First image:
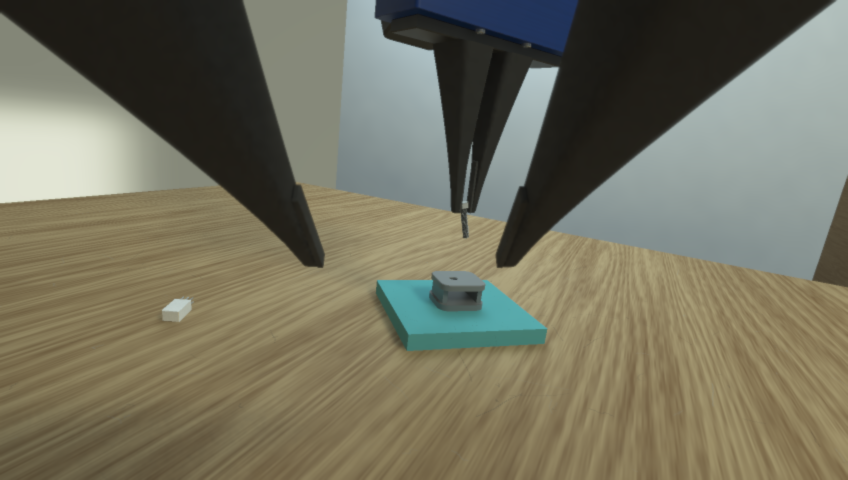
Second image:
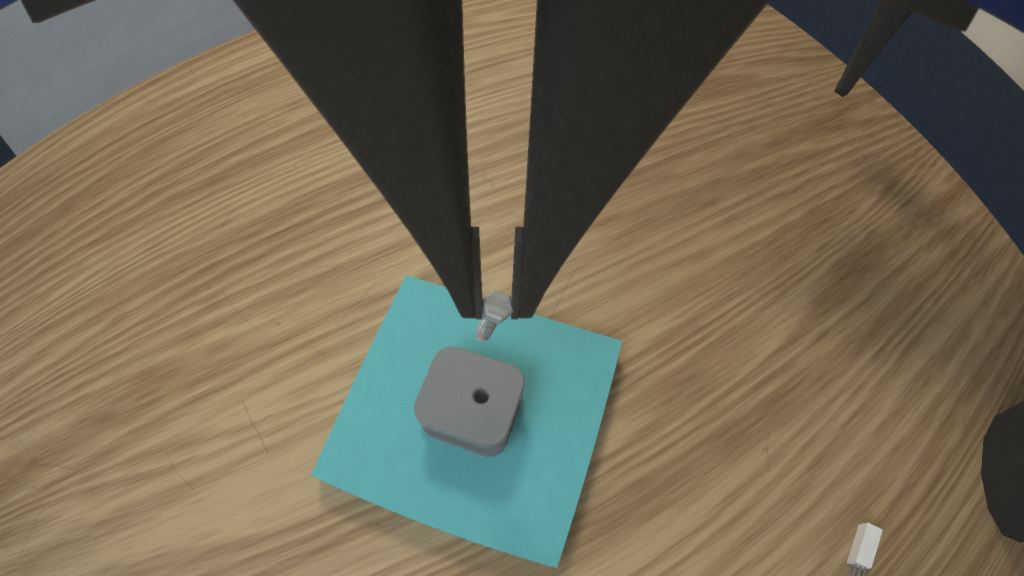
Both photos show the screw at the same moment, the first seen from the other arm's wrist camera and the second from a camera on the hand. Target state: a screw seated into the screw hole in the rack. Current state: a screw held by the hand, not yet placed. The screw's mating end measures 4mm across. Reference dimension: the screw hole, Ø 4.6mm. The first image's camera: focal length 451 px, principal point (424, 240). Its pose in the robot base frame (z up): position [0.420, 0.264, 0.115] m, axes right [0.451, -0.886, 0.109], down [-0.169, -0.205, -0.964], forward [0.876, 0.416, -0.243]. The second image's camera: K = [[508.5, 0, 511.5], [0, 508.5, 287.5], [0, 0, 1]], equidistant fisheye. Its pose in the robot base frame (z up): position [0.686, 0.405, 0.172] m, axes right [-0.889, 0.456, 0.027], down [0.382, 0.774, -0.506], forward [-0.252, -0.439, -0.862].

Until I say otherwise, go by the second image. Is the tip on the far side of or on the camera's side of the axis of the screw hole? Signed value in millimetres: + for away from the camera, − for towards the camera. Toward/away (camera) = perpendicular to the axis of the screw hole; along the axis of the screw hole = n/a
7

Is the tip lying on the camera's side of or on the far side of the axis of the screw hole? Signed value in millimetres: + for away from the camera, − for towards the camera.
7
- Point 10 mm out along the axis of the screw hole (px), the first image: (455, 262)
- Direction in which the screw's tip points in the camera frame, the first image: [0.11, 0.96, 0.26]

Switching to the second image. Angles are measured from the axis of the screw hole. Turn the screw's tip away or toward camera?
toward
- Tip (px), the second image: (482, 334)

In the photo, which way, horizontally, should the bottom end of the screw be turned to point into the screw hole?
Right

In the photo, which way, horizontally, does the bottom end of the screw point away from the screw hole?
Left
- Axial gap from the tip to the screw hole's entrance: 28 mm
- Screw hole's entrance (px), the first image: (453, 278)
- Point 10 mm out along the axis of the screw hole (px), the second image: (480, 384)
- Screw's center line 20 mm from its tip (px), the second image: (497, 306)
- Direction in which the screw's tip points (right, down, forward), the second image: [-0.22, 0.39, 0.89]
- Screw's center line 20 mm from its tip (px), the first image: (462, 204)

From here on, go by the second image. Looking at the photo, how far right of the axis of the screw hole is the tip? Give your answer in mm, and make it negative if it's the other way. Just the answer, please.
2
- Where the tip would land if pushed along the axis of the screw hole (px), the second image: (484, 373)
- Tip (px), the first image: (465, 237)
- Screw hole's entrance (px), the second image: (481, 395)
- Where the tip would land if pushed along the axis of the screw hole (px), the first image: (459, 282)
